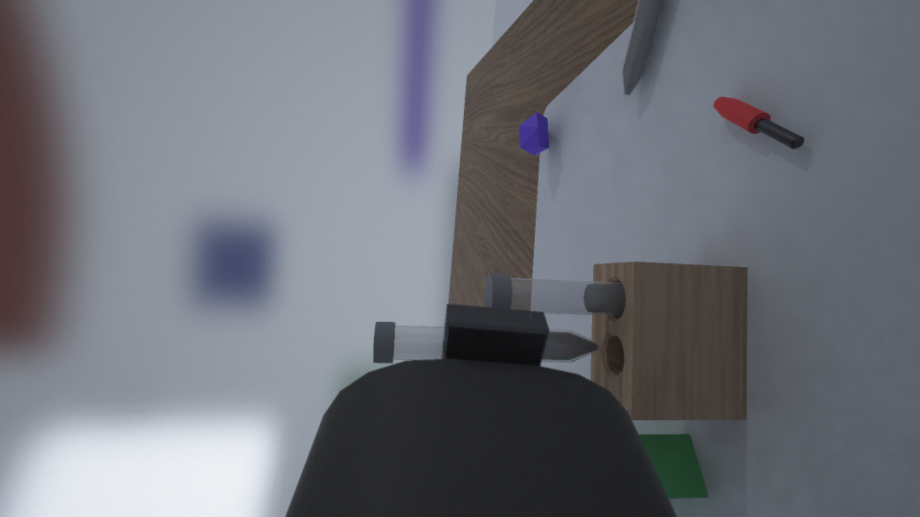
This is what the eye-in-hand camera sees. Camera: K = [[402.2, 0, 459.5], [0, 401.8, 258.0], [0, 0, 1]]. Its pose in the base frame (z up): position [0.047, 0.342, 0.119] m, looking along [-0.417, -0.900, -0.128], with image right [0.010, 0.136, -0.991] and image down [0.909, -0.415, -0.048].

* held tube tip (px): [597, 346]
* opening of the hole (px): [612, 354]
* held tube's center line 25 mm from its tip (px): [535, 345]
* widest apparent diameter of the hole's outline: 39 px
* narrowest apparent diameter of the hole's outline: 19 px
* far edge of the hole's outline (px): [603, 354]
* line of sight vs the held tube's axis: 64 deg
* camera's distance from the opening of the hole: 16.2 cm
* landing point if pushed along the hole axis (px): [601, 346]
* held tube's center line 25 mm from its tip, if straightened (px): [535, 345]

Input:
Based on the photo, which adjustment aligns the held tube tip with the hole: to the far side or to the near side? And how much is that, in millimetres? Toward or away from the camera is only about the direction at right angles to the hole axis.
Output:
near side, 8 mm

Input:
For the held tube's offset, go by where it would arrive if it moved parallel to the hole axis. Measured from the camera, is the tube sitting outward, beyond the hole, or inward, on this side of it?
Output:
Outward

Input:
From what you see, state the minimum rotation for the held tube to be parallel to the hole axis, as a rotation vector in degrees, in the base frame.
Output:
[0, 0, 0]

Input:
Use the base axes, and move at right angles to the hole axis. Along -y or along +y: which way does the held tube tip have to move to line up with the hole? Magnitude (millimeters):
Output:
+y, 7 mm

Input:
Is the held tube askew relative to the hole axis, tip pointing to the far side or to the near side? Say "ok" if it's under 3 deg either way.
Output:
ok

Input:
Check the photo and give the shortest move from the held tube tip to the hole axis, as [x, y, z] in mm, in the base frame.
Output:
[4.6, 7.4, 0.0]
